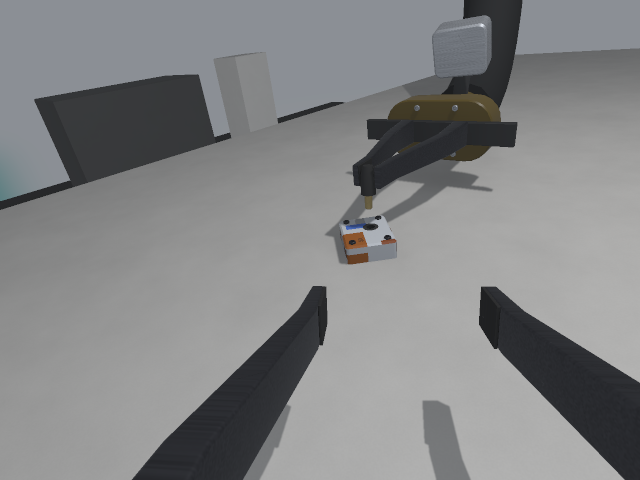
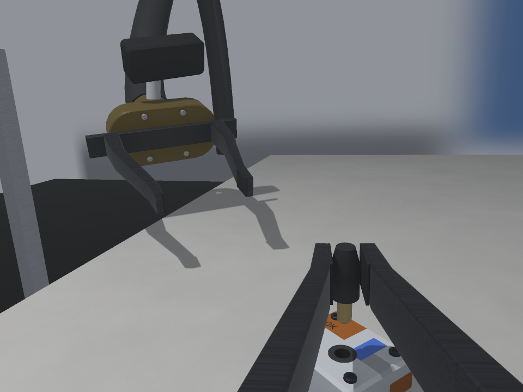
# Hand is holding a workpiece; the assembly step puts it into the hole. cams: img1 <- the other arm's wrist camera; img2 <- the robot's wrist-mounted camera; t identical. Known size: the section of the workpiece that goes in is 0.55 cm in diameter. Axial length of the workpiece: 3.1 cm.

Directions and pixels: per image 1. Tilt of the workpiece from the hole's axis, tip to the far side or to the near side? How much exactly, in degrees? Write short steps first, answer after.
Tip at (368, 208)
30 mm back along its center line: (368, 167)
If it were straight, that would be at (366, 168)
The difference has a component of 1.1 px to the far side
At about 0.48 px/mm, that's 1.1 / 0.48 = 2.3 mm
Its upper end leans asin(2.3 / 30) = 4° that way, so its tip points to the near side
Answer: near side, 4 deg
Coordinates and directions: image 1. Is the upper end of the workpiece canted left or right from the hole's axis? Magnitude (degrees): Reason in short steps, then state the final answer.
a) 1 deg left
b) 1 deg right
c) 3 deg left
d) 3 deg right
Tip at (368, 208)
30 mm back along its center line: (368, 167)
If it were straight, that would be at (366, 168)
The difference has a component of 2.1 px right
At about 1.49 px/mm, that's 2.1 / 1.49 = 1.4 mm
Its upper end leans asin(1.4 / 30) = 3° that way, so its tip points left
Answer: d
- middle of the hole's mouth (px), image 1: (370, 226)
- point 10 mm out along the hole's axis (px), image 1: (369, 214)
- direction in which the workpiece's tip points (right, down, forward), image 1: [0.07, 0.91, 0.41]
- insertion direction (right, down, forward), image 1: [0.12, 0.87, 0.48]
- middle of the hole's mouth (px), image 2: (342, 353)
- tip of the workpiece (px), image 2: (344, 320)
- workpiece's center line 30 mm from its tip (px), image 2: (345, 249)
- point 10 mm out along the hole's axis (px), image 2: (342, 330)
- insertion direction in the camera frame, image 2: [0.04, 0.97, 0.24]
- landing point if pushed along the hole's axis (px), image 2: (343, 353)
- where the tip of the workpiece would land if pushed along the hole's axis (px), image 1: (369, 226)
